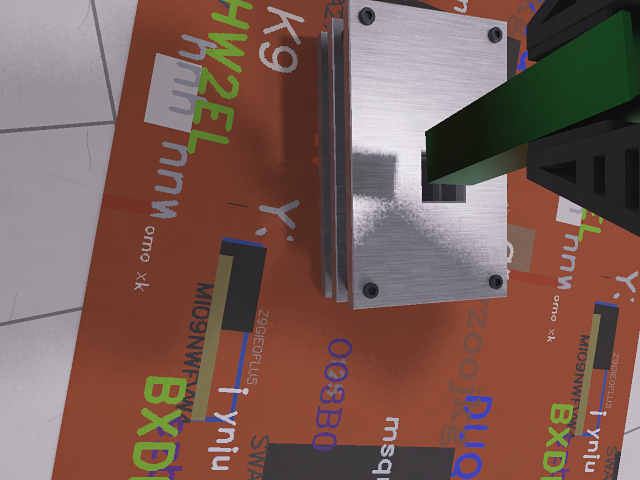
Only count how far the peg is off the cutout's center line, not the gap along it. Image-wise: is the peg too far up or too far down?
Too far up

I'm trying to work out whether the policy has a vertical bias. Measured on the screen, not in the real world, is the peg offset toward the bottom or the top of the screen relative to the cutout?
Top

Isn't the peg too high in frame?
Yes

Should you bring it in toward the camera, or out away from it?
Out away from it

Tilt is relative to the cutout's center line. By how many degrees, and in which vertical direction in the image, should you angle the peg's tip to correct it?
7° up

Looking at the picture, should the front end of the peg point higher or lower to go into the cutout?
higher

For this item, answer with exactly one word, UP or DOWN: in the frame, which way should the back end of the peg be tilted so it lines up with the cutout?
DOWN
